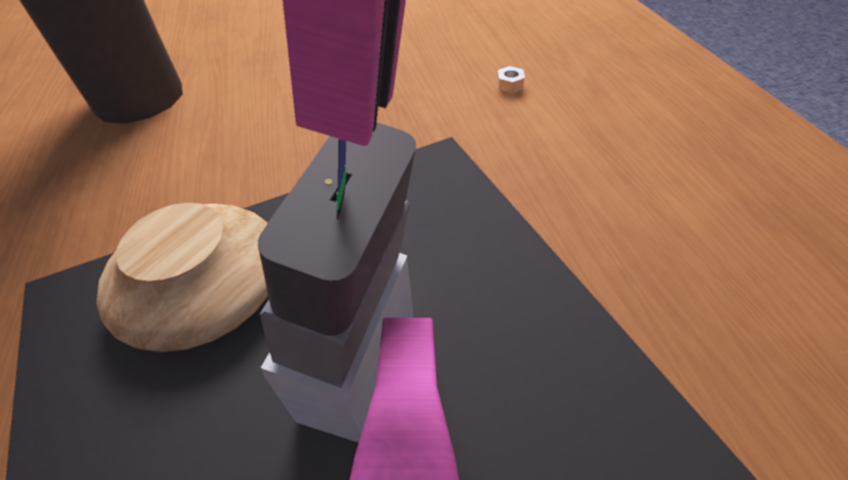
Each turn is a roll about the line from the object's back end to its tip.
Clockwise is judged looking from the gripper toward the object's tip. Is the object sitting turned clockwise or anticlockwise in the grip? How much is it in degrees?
10° anticlockwise
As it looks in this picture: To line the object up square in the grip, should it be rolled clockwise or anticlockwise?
Clockwise
